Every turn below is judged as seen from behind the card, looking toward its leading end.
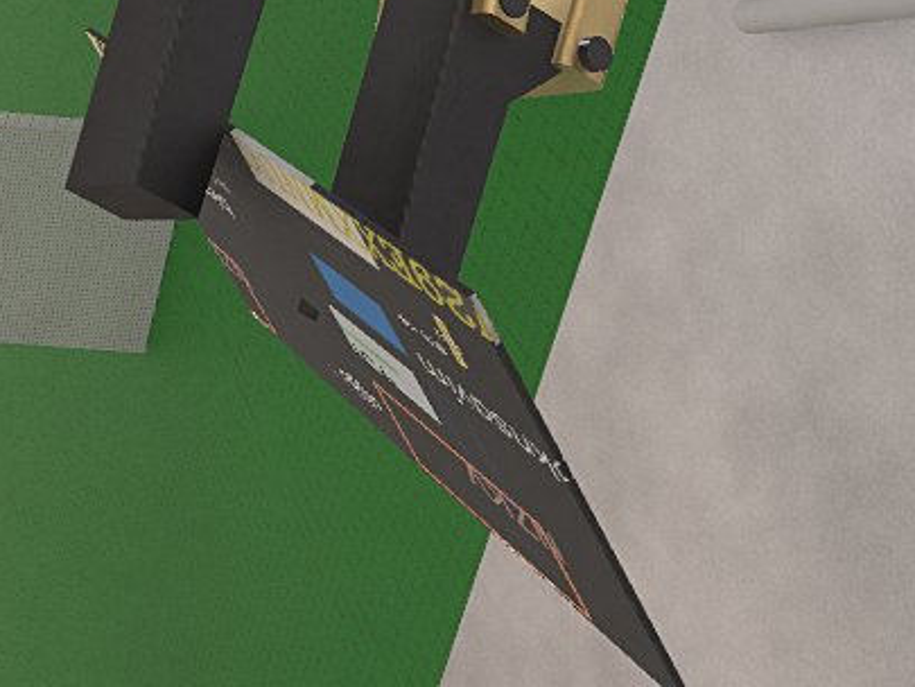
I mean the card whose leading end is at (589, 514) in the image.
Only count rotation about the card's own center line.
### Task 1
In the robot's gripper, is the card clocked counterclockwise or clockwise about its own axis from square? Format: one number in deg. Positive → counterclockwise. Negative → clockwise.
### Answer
27
